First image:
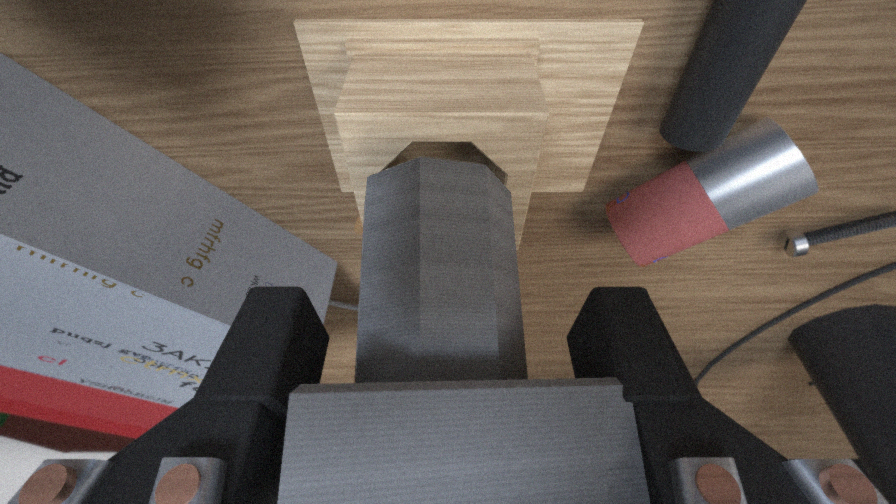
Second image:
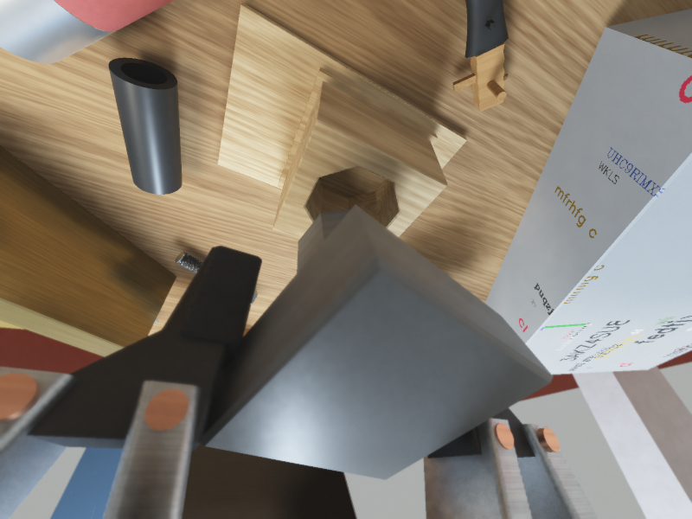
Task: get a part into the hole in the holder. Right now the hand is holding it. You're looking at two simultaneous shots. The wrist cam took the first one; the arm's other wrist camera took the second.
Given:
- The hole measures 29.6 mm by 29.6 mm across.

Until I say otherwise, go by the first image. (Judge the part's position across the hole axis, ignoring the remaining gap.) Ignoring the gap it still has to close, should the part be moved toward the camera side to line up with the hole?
No
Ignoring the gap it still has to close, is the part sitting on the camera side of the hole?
Yes
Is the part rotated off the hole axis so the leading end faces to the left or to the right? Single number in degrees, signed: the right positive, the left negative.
-2
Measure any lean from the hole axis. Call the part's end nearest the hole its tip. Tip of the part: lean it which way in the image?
Right
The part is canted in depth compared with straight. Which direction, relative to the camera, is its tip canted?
Toward the camera
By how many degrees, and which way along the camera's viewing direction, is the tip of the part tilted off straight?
19° toward the camera
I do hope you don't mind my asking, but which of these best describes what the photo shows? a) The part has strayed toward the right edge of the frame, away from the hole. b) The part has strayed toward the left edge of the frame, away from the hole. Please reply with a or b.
b
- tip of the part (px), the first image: [435, 195]
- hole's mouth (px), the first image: [442, 194]
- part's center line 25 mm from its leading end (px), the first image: [437, 313]
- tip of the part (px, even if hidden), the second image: [344, 249]
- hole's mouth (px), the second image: [352, 209]
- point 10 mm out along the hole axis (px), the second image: [353, 230]
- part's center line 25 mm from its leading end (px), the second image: [355, 297]
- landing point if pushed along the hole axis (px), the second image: [344, 228]
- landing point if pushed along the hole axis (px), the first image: [436, 165]
